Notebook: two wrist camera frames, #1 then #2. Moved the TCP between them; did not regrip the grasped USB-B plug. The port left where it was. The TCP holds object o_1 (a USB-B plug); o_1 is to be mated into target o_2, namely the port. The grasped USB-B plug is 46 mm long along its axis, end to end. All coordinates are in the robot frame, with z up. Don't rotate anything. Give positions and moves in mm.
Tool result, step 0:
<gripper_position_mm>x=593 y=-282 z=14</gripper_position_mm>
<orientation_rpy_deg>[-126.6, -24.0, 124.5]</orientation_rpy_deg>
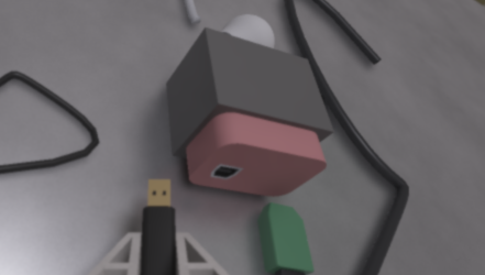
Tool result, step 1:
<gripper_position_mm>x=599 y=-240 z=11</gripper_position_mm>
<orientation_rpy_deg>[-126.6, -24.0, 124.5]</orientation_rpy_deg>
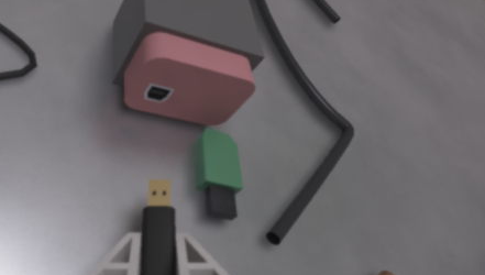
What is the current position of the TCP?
x=599 y=-240 z=11
